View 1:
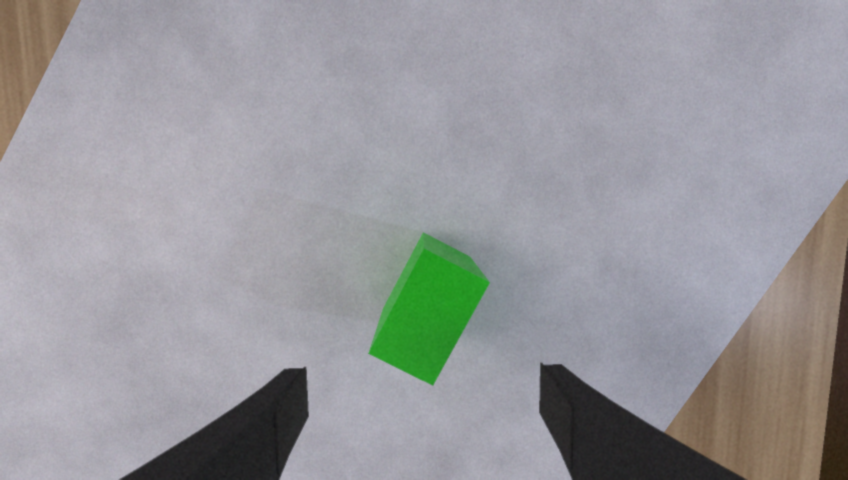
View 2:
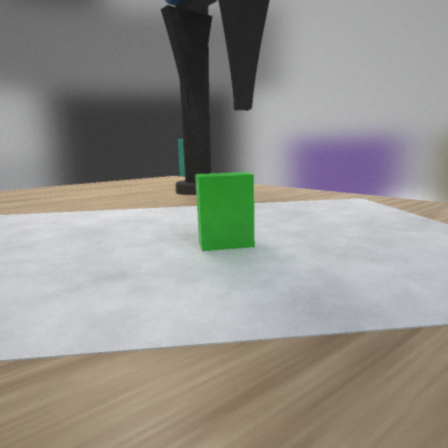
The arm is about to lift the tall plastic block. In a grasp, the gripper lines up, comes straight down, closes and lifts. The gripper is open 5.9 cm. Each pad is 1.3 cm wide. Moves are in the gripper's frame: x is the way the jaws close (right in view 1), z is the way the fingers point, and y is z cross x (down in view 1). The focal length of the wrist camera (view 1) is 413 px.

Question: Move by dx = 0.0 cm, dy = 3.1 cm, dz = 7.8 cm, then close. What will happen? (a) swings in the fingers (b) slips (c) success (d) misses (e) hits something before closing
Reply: b
